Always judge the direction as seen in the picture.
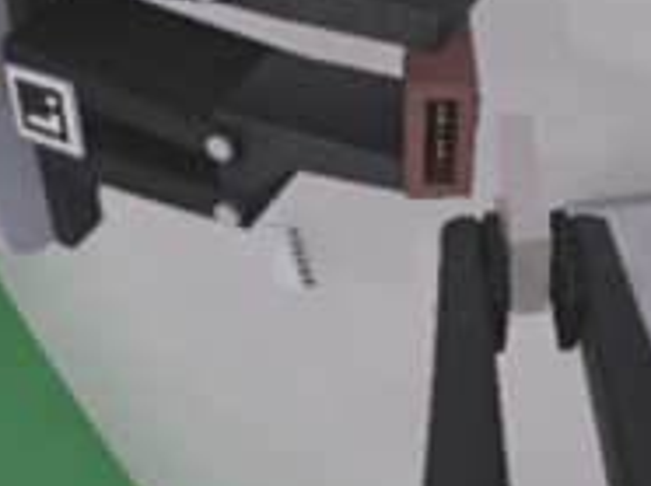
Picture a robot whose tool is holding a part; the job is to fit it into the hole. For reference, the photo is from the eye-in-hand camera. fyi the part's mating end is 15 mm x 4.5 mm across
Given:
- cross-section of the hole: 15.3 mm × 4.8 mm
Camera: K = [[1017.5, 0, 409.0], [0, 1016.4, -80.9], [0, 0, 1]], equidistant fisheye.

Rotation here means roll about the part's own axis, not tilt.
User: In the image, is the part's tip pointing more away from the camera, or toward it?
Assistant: Away
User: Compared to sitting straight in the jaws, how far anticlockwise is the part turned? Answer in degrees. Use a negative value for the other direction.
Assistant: 5
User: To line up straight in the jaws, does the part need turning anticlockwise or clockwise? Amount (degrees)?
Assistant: 5° clockwise
